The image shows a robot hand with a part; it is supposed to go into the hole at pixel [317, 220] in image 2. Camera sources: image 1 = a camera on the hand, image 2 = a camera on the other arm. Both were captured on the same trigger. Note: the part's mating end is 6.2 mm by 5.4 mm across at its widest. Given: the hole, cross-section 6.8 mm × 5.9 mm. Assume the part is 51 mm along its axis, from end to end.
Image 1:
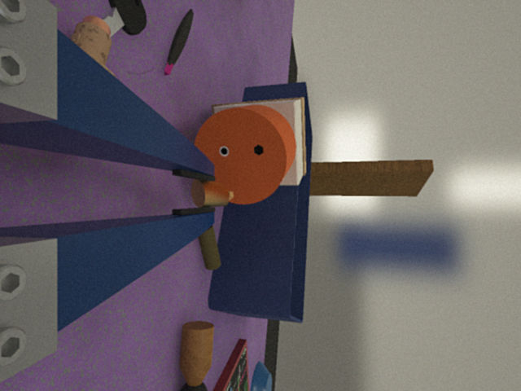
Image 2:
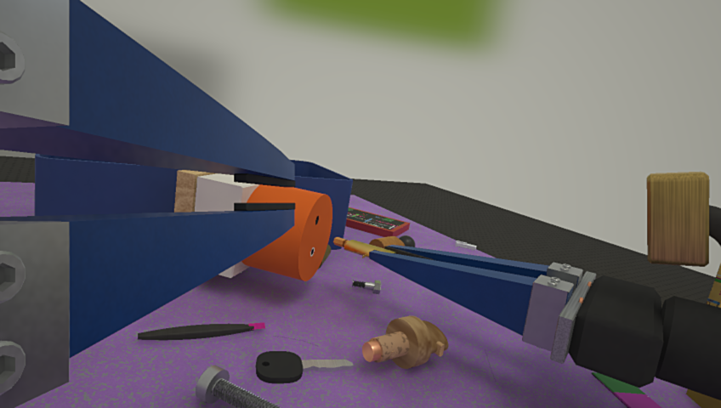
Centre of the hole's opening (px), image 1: (258, 150)

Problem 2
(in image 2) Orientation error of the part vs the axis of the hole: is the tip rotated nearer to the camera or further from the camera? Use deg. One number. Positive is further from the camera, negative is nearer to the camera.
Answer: 20
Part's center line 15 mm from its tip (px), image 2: (351, 245)
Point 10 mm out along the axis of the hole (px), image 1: (254, 153)
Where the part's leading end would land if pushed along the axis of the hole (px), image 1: (233, 191)
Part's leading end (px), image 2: (335, 240)
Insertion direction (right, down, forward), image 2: [-0.95, -0.21, 0.22]

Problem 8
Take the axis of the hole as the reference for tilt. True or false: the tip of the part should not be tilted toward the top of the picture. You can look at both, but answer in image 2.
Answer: True

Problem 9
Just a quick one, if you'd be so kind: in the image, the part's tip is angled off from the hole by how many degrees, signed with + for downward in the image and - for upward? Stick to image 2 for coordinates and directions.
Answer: -2°
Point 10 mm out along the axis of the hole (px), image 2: (330, 223)

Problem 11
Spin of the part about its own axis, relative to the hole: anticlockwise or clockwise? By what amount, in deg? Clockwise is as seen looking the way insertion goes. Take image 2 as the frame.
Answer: Anticlockwise, 10 degrees
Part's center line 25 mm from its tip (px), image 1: (216, 194)
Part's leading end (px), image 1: (229, 195)
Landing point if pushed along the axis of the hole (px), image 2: (326, 238)

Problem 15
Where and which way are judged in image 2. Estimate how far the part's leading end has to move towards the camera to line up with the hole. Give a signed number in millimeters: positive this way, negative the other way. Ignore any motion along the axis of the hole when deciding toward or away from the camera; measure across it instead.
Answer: 31.8

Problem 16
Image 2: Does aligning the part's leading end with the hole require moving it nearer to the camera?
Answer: Yes
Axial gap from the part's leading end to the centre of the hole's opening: 7.9 mm
